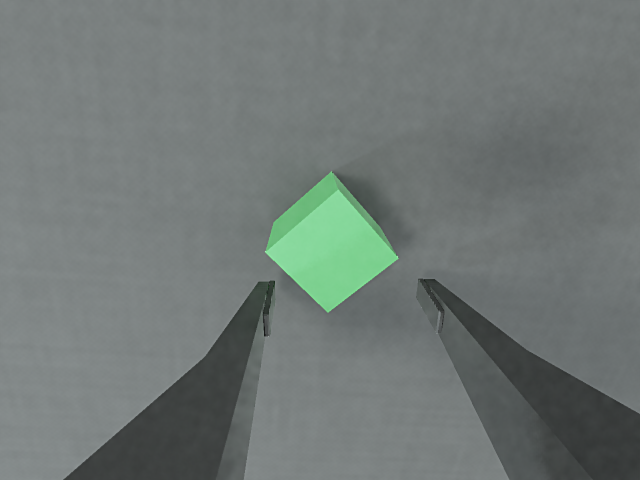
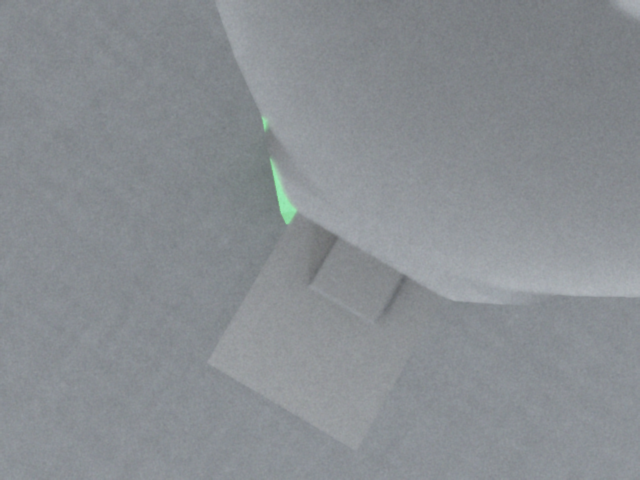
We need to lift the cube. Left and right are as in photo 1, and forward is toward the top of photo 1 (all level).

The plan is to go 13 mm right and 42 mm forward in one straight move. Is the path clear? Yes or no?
No
